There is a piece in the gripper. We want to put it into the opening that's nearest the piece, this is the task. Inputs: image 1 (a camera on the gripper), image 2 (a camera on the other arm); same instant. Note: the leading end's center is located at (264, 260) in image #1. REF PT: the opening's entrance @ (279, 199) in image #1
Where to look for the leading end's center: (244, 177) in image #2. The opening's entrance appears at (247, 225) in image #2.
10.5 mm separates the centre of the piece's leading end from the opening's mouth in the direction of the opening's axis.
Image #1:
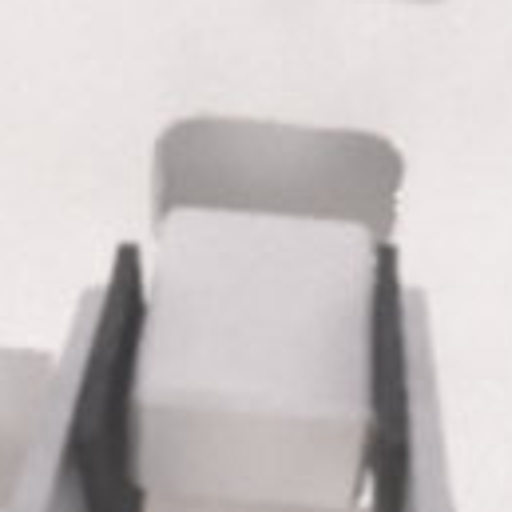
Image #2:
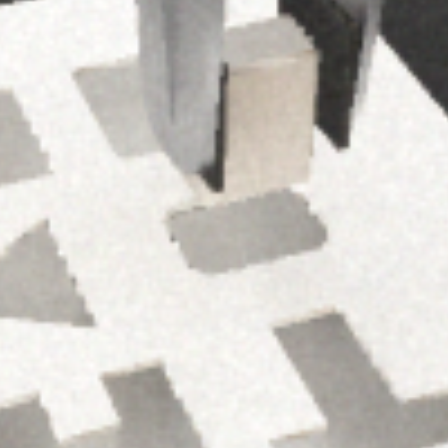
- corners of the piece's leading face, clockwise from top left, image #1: (176, 209), (362, 226), (349, 308), (172, 292)
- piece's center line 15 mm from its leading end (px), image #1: (256, 364)
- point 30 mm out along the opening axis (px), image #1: (265, 401)
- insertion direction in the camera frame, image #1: [0.01, -0.69, 0.72]
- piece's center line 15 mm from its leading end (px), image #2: (247, 101)
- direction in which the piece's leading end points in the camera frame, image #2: [0.01, 0.79, 0.62]
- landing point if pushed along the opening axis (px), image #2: (242, 226)
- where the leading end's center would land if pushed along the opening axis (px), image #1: (270, 198)
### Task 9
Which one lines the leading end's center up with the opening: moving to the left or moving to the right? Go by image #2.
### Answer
right
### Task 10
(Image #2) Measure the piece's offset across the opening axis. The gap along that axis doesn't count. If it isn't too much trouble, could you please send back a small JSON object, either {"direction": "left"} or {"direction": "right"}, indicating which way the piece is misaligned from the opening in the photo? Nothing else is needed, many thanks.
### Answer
{"direction": "left"}
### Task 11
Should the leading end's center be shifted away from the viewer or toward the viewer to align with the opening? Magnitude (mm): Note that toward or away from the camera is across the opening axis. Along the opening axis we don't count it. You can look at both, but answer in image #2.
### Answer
away, 0.4 mm
